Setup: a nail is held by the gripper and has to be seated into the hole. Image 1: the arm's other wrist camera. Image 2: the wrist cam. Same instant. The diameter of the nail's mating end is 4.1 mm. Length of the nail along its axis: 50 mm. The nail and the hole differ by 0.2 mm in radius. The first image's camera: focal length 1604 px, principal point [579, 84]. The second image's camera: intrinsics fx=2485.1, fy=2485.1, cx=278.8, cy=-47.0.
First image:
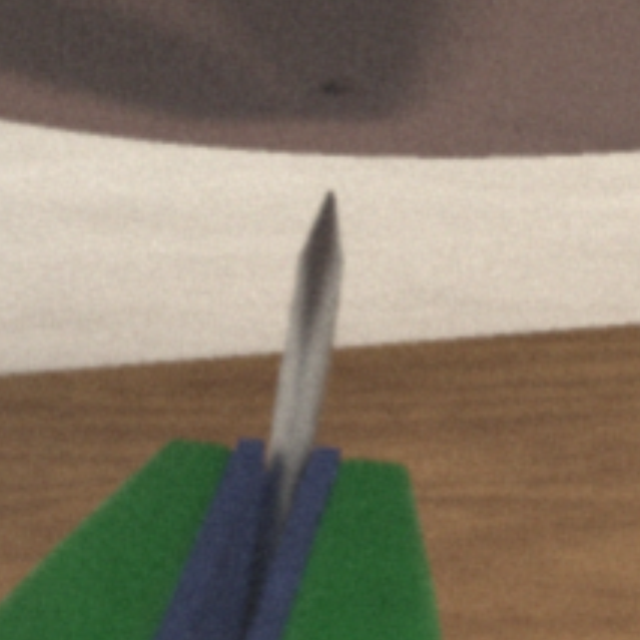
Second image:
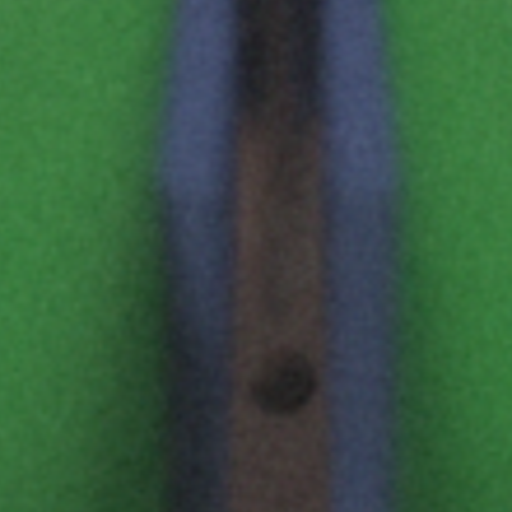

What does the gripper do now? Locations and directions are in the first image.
Tilt the nail's back end 6° to the right, pivoting on its tip. Move the nail 1 mm to the right. Then slide it straight in.
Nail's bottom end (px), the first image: [331, 190]
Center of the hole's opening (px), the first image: [342, 88]
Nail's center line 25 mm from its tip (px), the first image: [289, 484]
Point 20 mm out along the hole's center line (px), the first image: [336, 315]
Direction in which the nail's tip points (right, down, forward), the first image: [0.10, -0.97, 0.23]
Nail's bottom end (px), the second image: [279, 317]
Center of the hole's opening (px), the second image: [283, 382]
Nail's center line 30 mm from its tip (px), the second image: [279, 52]
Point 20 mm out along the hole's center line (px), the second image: [244, 234]
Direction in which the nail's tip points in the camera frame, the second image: [0.00, 0.56, 0.83]
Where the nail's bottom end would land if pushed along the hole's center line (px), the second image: [295, 381]
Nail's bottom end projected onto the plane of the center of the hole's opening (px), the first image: [334, 89]
